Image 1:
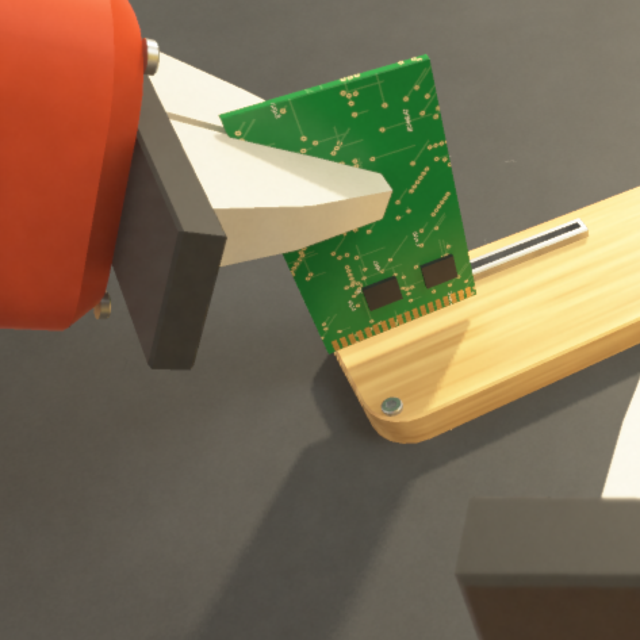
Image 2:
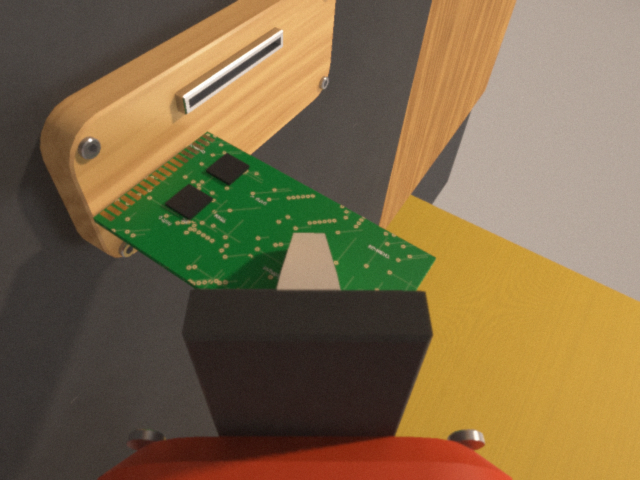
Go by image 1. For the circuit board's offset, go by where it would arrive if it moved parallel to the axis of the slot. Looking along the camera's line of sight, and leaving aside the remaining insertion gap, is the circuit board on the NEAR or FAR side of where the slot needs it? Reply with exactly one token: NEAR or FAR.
NEAR
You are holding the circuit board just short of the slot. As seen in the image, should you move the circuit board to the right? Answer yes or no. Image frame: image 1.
Yes
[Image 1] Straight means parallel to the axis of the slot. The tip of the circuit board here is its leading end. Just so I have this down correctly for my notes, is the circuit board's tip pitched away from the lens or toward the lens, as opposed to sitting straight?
Away
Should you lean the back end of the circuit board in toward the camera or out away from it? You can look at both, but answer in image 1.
away
